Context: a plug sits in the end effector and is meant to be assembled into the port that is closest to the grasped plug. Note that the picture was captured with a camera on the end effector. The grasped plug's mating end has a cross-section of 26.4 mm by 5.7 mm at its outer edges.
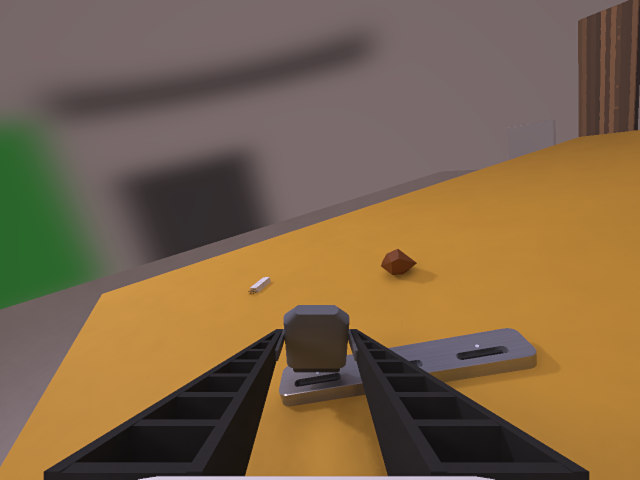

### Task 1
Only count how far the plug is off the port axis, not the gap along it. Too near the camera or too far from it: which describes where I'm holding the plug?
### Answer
Too far from it.
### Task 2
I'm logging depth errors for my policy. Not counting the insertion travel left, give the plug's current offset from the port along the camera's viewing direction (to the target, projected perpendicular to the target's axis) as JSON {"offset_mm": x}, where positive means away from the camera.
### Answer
{"offset_mm": 1.5}
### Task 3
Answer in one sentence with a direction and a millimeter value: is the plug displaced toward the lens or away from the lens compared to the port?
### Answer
It is displaced 1.5 mm away from the lens.
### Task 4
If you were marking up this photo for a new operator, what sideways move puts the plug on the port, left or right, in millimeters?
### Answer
Left, 1.0 mm
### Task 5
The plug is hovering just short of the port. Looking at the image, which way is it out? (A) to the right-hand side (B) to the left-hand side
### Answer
A
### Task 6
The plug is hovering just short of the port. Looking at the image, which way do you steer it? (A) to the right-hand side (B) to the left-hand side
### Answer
B
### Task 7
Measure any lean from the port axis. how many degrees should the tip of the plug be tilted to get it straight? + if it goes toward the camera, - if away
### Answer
+19.7°
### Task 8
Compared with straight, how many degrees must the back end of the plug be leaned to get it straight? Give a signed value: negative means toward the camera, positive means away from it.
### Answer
+19.7°
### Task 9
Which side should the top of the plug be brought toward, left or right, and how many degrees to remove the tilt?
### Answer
Left, 9.1°
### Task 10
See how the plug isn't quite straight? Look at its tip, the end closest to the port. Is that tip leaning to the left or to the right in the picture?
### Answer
Left
